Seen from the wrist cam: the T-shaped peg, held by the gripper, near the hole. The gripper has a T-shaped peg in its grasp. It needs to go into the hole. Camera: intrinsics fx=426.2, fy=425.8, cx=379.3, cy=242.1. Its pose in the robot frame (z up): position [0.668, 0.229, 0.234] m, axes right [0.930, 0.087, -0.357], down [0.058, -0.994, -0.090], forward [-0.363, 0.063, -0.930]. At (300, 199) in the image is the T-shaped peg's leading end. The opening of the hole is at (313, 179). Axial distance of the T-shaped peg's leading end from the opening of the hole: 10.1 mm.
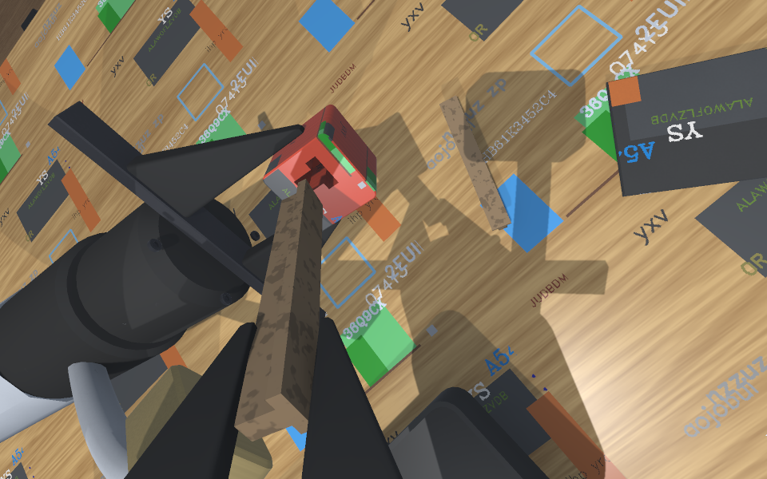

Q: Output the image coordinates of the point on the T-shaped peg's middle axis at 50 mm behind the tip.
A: (285, 308)
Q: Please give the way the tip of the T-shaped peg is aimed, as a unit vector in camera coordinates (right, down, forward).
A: [-0.10, -0.54, 0.84]
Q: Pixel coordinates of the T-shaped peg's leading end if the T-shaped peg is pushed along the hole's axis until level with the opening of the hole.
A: (304, 183)
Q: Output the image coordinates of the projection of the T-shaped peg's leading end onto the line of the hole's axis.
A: (309, 195)
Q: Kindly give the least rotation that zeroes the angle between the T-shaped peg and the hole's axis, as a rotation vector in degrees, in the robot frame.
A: [3, -4, -5]
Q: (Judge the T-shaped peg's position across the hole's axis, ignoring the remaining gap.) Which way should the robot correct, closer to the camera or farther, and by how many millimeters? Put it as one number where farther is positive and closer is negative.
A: -2 mm
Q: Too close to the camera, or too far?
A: Too far.
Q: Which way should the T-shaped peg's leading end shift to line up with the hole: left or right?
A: right
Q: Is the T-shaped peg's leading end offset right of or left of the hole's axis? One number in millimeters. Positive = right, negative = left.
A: -2
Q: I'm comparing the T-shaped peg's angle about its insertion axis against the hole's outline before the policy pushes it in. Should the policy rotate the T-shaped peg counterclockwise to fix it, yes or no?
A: Yes.
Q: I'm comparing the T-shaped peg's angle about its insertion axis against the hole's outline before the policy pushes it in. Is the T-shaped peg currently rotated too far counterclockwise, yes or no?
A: No.
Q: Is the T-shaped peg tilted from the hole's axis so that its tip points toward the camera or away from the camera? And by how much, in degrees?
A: away, 6 degrees
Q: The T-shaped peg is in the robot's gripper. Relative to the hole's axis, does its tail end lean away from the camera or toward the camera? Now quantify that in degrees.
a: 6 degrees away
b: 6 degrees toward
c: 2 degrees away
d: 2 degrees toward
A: b
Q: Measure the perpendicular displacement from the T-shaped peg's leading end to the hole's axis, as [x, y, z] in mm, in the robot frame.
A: [3.0, 1.3, -0.2]
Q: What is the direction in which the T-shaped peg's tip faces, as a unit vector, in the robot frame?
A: [-0.43, 0.58, -0.70]
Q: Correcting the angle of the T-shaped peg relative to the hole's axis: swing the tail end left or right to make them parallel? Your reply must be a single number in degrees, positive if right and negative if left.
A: -4
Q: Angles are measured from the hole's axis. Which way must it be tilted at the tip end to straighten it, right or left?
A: right
